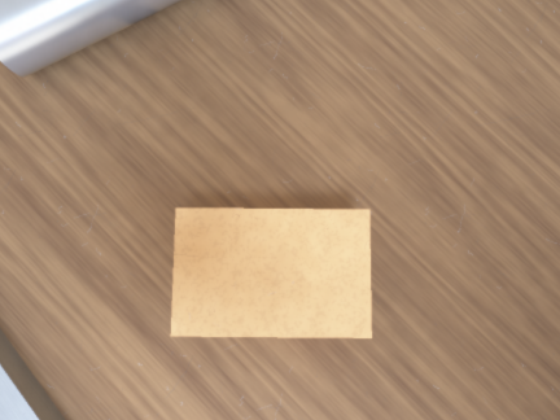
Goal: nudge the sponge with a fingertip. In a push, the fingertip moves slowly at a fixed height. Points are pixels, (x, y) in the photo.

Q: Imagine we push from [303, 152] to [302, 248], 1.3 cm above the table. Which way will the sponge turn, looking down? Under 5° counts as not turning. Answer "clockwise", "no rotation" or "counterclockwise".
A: clockwise
